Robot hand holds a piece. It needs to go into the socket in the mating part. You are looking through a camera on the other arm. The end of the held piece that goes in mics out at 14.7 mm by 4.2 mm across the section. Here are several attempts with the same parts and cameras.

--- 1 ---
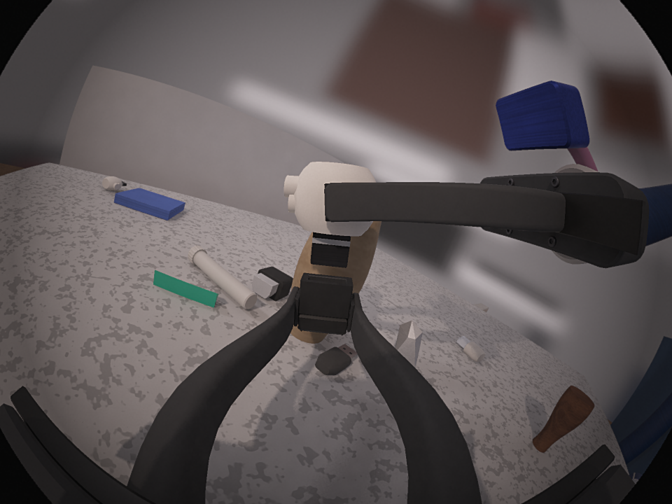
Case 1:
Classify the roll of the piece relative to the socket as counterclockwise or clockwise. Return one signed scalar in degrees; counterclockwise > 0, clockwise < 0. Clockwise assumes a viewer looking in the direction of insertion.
0.0

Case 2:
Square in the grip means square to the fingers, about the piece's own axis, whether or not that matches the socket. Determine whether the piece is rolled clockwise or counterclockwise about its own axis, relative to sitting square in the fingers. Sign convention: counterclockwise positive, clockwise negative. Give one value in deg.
0.0

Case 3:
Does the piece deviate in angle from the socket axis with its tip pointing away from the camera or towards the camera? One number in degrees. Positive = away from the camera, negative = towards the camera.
-0.3

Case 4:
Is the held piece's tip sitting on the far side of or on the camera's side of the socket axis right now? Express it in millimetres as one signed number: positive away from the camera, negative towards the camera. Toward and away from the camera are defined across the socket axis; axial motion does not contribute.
+0.1

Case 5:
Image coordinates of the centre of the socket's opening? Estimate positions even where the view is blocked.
(327, 279)

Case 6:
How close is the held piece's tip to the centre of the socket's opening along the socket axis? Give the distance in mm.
6.2 mm

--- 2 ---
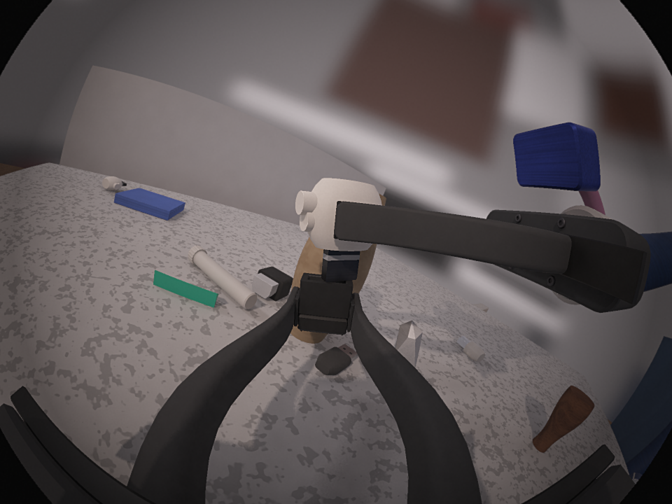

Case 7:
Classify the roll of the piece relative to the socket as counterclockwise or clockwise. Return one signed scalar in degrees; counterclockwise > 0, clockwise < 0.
+28.8

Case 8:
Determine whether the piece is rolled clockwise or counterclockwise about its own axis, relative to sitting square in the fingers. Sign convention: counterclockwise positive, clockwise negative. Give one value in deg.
+31.1

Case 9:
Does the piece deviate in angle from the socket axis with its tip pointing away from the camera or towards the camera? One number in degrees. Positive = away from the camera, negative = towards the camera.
-2.4

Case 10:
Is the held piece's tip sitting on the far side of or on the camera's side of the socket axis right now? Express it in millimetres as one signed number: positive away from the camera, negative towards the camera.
+0.6

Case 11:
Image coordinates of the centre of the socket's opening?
(327, 279)

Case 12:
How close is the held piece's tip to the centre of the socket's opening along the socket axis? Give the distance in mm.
0.3 mm

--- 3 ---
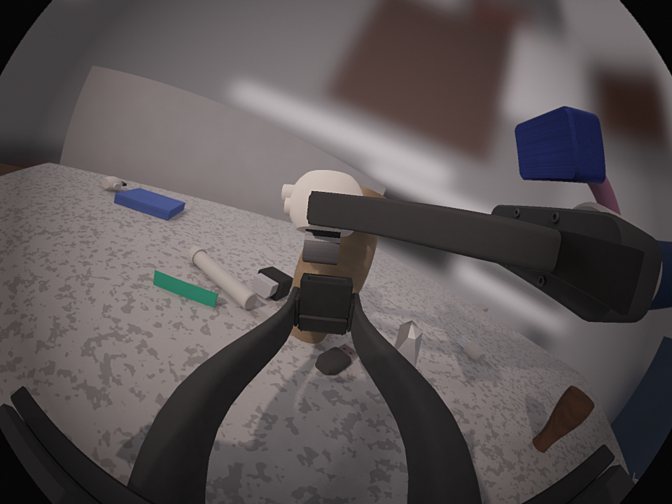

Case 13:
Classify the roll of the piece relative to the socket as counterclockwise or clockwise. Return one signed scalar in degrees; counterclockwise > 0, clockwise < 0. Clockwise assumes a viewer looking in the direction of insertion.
-0.1

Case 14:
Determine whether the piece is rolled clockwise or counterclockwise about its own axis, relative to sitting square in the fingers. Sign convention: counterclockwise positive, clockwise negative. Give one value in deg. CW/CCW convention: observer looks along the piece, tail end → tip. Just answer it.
+12.8

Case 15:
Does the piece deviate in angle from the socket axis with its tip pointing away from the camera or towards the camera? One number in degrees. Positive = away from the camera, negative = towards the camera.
-24.1

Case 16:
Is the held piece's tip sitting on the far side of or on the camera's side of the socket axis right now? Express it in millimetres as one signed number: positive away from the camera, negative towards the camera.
+2.1

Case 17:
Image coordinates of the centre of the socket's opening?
(327, 279)

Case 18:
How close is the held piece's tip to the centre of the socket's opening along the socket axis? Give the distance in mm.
6.0 mm

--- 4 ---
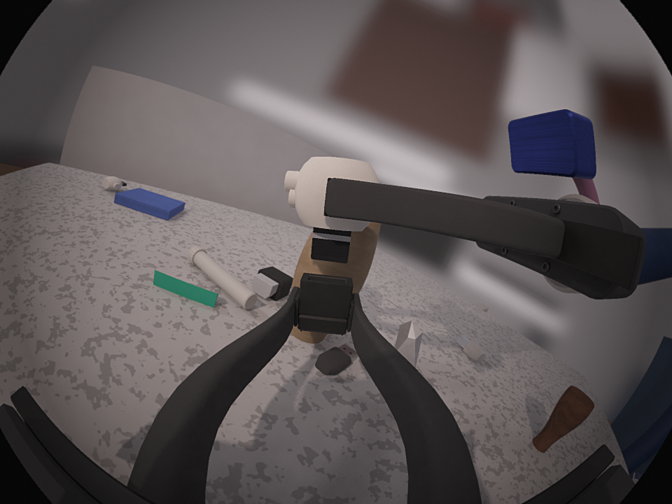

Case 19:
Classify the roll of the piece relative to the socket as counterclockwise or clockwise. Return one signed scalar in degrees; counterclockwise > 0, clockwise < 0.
-4.0

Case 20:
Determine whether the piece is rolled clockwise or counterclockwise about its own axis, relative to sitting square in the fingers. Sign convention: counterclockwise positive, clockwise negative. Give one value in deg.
-4.0

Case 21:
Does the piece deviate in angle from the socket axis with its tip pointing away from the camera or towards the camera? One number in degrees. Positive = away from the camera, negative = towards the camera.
+0.3

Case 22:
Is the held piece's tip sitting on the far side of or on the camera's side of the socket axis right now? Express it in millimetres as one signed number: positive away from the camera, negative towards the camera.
0.0

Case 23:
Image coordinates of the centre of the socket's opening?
(327, 279)

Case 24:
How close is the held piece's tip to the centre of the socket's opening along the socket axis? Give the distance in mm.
8.2 mm

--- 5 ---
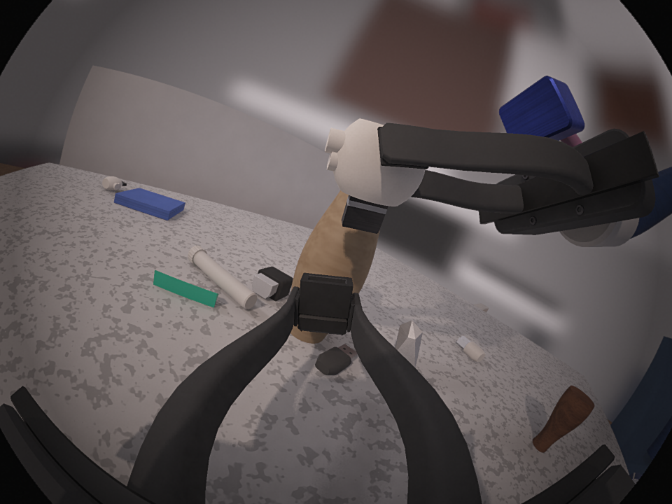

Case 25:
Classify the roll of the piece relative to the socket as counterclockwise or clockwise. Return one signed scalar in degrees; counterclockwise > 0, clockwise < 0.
+6.7

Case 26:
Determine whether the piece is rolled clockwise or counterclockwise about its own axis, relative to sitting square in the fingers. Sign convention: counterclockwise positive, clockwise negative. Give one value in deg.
+8.1

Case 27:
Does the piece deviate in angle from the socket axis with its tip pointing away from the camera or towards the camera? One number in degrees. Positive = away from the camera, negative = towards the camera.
+18.1

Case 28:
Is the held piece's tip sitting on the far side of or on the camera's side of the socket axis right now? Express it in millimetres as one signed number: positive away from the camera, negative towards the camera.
-0.1

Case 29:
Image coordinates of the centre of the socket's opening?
(327, 279)

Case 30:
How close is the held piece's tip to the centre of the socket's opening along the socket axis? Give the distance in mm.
22.5 mm

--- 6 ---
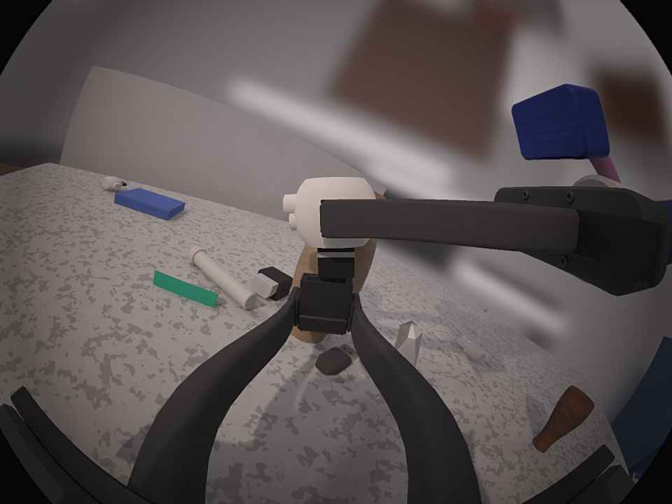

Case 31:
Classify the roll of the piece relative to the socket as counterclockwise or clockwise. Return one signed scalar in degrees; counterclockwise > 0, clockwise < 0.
-1.8

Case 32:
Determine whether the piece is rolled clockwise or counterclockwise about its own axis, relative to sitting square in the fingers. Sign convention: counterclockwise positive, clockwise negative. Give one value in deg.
+5.3

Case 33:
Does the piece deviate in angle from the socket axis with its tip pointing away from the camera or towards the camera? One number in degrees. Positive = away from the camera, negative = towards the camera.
-0.1

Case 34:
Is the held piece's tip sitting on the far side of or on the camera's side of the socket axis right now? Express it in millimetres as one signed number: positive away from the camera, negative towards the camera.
+0.9

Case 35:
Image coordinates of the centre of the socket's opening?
(327, 279)

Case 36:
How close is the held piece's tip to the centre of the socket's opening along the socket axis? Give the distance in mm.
1.3 mm

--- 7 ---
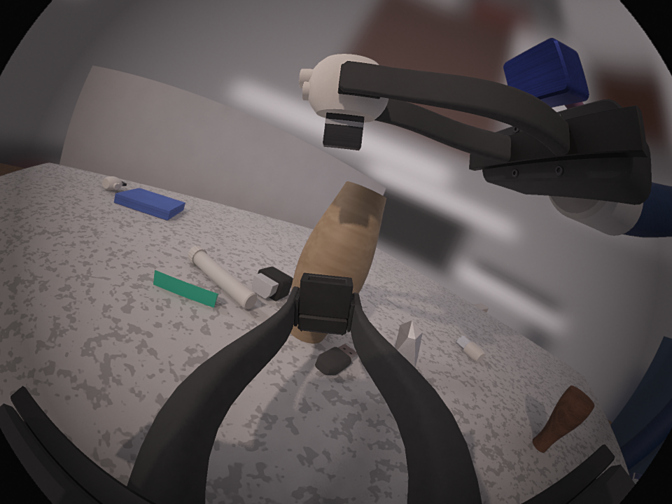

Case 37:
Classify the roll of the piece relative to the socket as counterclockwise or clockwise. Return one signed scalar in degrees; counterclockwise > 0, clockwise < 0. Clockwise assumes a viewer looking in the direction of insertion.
0.0

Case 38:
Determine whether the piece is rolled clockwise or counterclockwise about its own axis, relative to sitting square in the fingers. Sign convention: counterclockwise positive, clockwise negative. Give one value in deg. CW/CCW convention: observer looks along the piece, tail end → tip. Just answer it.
0.0

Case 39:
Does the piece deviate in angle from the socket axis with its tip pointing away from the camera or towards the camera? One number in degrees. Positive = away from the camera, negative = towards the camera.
0.0

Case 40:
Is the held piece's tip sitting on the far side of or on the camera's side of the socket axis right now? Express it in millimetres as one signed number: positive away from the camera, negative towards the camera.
0.0

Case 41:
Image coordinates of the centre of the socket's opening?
(327, 279)

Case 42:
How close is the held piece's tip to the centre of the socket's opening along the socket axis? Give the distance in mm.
53.0 mm
